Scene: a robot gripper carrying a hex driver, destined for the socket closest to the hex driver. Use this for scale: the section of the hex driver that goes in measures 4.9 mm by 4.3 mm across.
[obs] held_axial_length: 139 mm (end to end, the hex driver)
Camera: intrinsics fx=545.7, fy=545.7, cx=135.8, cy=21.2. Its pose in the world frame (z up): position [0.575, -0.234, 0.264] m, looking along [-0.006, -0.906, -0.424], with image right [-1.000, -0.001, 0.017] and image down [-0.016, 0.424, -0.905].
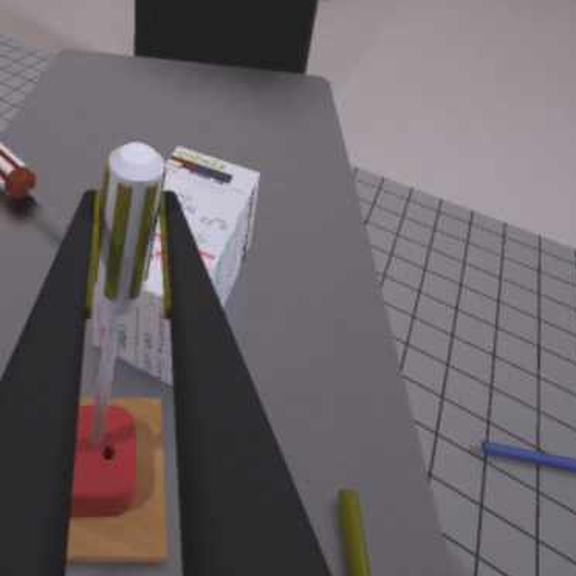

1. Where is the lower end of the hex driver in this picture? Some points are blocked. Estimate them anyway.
(95, 442)
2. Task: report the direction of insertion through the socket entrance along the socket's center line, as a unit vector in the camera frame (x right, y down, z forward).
[-0.02, 0.91, 0.42]
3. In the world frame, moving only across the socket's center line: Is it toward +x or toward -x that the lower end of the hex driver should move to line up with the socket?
-x
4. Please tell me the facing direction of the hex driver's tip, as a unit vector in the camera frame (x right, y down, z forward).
[-0.12, 0.90, 0.42]
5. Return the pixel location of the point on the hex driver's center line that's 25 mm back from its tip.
(101, 402)
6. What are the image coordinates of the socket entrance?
(108, 452)
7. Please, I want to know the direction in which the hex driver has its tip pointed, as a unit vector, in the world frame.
[0.10, 0.00, -1.00]
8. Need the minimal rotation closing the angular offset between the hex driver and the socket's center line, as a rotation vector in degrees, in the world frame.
[0, 6, 0]
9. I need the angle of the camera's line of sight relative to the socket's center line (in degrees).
27
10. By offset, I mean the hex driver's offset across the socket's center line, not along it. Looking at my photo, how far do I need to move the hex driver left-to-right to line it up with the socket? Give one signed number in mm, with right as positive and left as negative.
+4.9 mm
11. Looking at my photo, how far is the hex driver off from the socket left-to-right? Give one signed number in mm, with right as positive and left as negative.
-4.9 mm
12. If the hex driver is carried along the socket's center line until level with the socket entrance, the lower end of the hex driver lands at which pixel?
(95, 443)
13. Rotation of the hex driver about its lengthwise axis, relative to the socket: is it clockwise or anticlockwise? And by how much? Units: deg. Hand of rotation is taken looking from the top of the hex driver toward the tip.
Hard to tell from this view: probably between 21° clockwise and 8° anticlockwise. A closer look or another angle would help.
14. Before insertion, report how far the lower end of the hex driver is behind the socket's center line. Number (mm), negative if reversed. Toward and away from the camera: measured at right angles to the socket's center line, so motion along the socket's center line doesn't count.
+3.3
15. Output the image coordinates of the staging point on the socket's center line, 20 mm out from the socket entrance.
(108, 421)
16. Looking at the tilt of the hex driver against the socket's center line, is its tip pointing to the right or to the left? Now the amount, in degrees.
6° left
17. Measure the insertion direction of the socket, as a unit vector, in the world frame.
[0.00, 0.00, -1.00]
